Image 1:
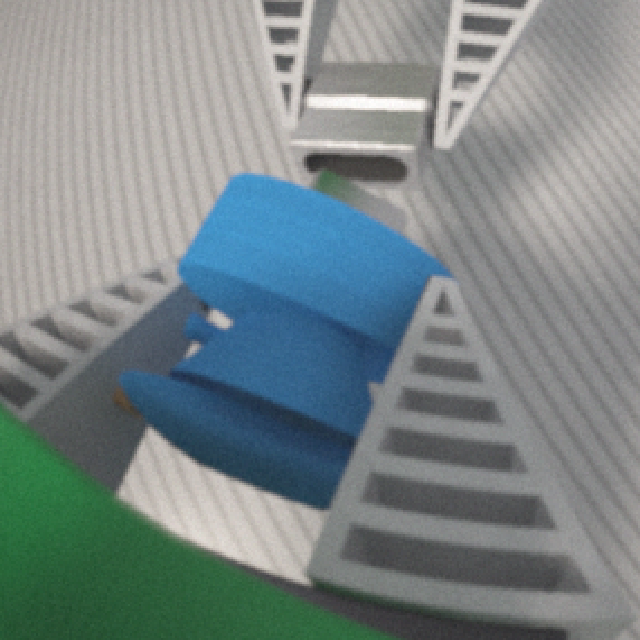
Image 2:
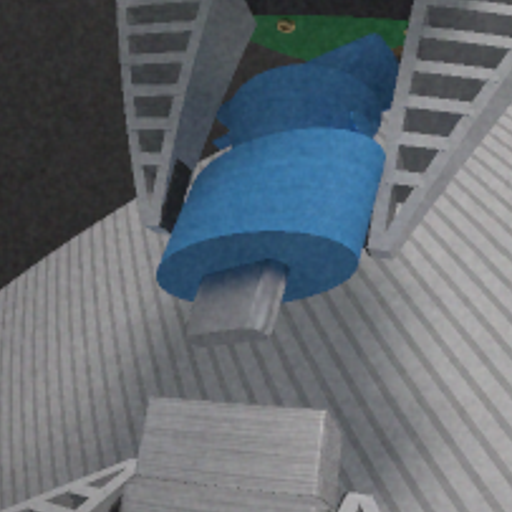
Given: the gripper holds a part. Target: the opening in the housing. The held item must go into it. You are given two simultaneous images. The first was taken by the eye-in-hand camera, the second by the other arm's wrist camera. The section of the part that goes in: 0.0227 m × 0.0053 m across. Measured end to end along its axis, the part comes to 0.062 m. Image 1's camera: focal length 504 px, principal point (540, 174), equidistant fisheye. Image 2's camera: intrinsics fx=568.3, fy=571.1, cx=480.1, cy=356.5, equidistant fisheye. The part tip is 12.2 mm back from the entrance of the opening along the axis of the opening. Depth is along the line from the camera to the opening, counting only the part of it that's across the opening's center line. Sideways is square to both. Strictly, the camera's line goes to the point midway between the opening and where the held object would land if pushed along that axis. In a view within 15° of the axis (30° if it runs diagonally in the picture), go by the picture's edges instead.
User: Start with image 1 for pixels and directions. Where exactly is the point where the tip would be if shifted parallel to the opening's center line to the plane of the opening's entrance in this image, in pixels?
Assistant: (373, 156)
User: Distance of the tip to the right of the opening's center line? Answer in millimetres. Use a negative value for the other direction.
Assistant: 3.5
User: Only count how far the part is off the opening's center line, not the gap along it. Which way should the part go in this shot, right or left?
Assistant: It should go left.
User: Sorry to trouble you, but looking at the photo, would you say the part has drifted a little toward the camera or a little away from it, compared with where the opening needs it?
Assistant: toward
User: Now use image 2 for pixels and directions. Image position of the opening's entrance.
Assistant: (246, 415)
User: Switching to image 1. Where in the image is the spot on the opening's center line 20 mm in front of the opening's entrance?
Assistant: (333, 235)
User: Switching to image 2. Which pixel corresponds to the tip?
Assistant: (223, 338)
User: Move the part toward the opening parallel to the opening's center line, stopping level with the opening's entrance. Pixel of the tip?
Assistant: (209, 405)
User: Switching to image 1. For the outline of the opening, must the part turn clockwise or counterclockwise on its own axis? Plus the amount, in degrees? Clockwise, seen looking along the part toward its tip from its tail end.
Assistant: 30° counterclockwise
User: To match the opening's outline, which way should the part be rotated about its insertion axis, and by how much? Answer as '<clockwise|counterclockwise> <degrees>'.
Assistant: counterclockwise 30
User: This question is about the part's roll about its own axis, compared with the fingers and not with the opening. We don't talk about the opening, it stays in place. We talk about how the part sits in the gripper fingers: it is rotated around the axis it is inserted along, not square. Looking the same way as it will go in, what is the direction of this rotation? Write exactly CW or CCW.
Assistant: CW
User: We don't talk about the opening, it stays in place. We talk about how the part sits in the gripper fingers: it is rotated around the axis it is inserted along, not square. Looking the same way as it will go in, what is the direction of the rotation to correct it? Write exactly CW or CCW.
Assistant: CCW
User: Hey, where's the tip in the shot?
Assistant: (361, 196)
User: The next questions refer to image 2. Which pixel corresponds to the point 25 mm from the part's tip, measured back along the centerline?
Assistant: (262, 217)
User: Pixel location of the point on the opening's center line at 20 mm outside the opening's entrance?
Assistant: (265, 310)
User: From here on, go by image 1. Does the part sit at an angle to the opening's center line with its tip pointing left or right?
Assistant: Right
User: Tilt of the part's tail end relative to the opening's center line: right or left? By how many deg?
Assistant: 6° left
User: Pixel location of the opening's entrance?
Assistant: (354, 167)
